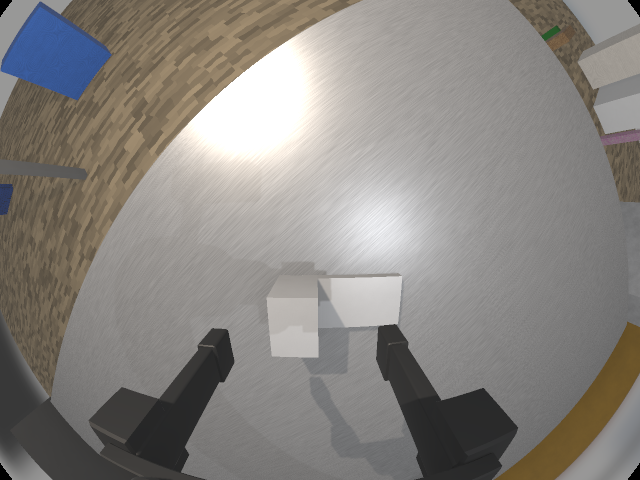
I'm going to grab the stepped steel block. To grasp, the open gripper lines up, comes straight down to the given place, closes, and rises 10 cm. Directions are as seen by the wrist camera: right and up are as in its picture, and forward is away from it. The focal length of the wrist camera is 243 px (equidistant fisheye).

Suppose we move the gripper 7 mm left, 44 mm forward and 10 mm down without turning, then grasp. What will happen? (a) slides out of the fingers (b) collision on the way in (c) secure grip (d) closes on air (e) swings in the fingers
d

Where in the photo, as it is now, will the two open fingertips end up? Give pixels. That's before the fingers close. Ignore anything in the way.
(243, 334) and (351, 332)

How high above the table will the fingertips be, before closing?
62 mm
